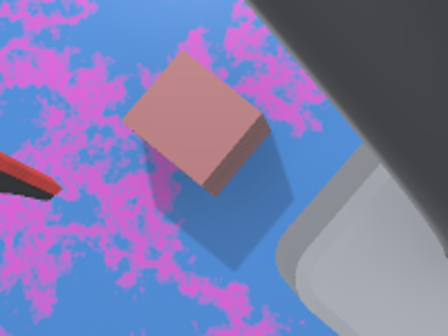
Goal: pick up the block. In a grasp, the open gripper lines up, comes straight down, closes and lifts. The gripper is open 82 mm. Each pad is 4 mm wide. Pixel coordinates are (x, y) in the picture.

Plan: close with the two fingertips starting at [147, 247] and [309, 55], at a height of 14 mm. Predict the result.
It's held firmly, and lifts cleanly.
